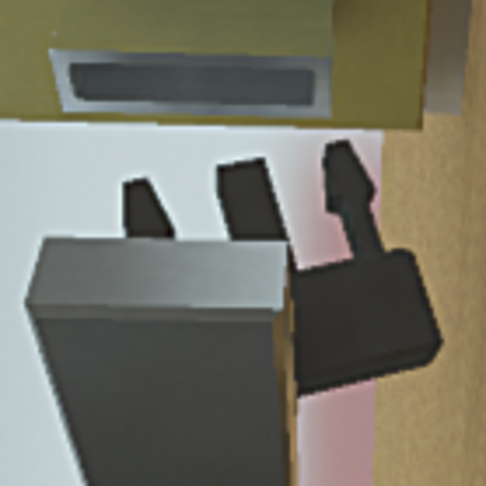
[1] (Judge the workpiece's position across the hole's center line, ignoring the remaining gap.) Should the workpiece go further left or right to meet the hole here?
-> left

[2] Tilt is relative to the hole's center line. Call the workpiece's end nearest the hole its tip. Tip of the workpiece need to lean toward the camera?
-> No

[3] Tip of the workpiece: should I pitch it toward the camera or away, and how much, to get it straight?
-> Away, 20°

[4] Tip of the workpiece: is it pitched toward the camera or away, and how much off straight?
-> Toward, 20°

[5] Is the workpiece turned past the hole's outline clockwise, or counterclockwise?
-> clockwise

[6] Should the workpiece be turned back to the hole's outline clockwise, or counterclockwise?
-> counterclockwise

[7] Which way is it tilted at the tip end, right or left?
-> left

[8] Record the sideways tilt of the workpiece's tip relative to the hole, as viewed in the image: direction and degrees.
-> Left, 22°

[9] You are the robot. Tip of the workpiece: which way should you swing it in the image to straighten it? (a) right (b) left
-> a

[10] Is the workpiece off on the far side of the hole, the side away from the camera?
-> Yes

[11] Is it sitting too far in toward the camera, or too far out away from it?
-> Too far out away from it
